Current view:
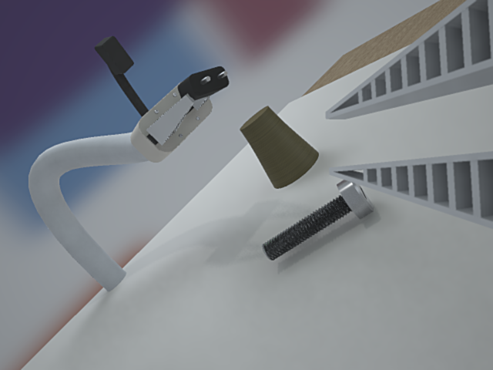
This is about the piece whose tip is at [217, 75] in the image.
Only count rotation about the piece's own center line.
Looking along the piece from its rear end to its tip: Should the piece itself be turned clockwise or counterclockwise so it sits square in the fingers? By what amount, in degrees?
Clockwise, 22°
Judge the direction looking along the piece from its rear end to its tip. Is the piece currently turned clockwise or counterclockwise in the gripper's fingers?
Counterclockwise
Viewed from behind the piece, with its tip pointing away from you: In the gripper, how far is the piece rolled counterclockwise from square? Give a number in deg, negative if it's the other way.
+22
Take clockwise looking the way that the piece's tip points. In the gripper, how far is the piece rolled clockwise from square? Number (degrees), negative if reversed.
-22
